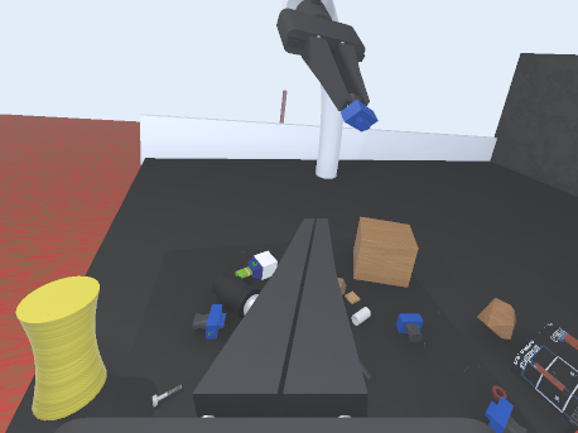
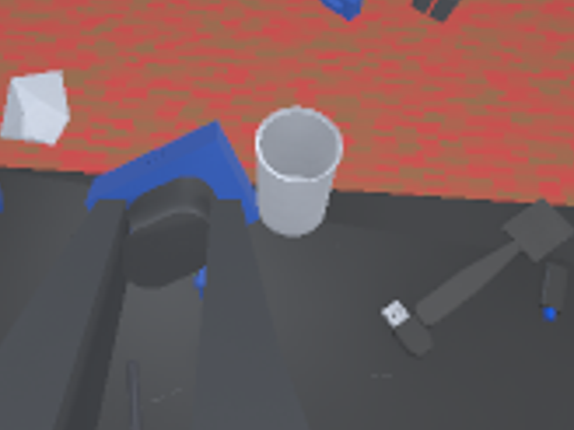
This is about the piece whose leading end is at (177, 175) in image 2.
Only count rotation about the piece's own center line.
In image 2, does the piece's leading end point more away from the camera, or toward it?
Away

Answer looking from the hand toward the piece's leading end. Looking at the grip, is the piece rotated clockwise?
No

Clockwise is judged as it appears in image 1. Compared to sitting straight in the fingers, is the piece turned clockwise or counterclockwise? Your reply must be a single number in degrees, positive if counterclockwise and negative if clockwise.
-26
